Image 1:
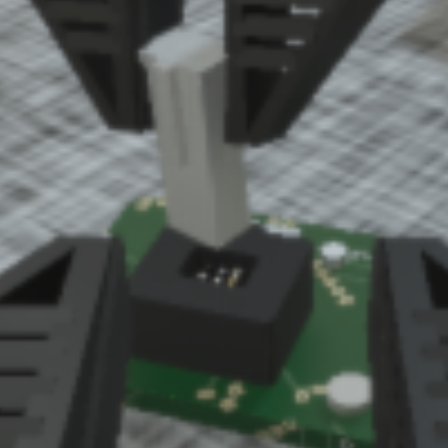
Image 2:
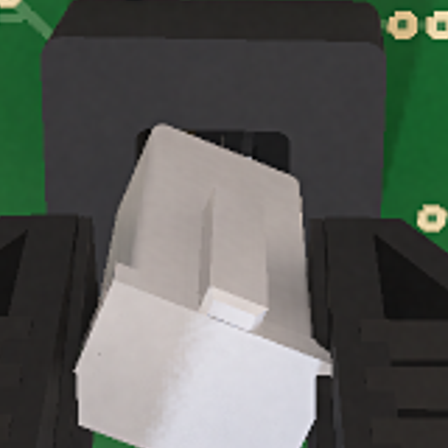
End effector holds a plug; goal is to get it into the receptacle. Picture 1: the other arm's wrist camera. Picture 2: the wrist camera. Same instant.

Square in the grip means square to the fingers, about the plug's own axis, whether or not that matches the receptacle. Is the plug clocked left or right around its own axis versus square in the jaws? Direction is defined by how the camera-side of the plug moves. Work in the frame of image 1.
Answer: Left

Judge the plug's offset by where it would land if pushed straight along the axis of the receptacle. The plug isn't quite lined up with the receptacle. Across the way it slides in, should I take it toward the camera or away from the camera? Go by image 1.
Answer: away

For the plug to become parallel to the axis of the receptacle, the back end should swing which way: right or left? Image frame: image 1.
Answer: Right

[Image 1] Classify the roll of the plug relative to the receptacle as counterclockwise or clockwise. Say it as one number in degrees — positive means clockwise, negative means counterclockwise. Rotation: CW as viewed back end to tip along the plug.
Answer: 22.6

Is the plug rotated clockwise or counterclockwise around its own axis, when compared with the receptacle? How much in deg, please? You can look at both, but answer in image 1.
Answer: Clockwise, 22.6 degrees

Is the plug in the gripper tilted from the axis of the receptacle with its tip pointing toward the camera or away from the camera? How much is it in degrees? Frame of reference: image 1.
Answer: Toward, 1.1 degrees
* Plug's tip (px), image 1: [209, 226]
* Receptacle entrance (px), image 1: [218, 265]
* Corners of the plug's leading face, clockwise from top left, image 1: [166, 226], [202, 203], [253, 226], [217, 251]
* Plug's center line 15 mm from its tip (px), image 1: [197, 123]
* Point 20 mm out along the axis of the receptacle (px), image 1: [209, 134]
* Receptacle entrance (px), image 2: [212, 184]
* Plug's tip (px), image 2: [207, 198]
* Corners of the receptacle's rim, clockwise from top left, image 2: [135, 128], [290, 131], [288, 238], [136, 235]
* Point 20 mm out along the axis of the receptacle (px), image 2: [189, 313]
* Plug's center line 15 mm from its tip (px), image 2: [201, 302]
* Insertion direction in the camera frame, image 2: [0.05, -0.35, 0.94]
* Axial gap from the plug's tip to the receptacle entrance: 7.4 mm
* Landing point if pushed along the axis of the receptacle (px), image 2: [215, 158]
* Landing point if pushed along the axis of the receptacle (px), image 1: [213, 273]
